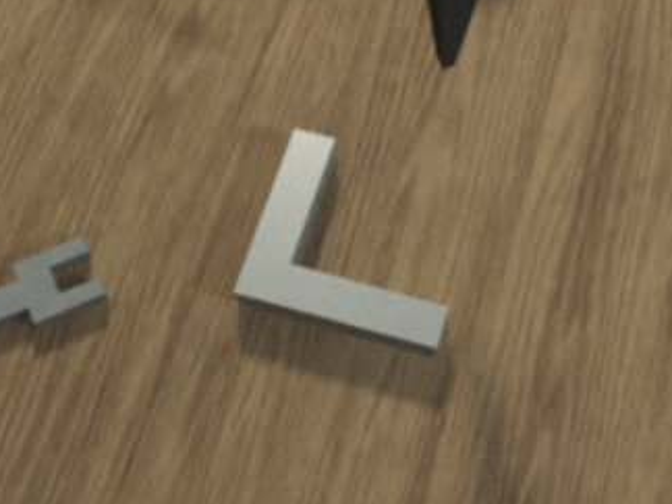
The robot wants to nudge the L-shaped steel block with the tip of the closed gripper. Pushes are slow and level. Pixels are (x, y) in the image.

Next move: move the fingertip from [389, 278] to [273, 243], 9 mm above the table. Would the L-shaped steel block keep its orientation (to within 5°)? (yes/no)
yes
